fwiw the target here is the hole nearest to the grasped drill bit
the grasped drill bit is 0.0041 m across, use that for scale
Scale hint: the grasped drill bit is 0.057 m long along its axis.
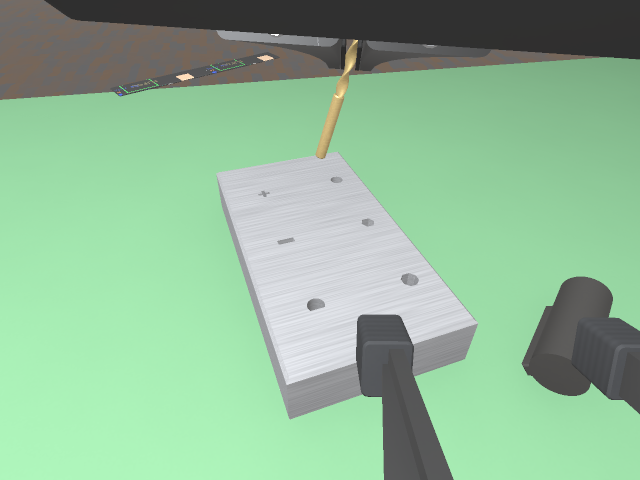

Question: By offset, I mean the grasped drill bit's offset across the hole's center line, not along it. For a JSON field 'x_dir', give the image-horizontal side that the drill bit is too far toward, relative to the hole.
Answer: left
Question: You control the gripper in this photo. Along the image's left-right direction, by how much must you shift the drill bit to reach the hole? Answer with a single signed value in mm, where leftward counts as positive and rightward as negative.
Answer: -6.7 mm
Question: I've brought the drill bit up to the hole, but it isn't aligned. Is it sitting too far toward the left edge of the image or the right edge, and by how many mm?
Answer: The left edge, 6.7 mm
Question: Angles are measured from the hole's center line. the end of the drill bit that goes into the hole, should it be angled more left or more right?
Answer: right
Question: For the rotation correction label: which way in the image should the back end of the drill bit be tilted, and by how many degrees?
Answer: Left, 15°
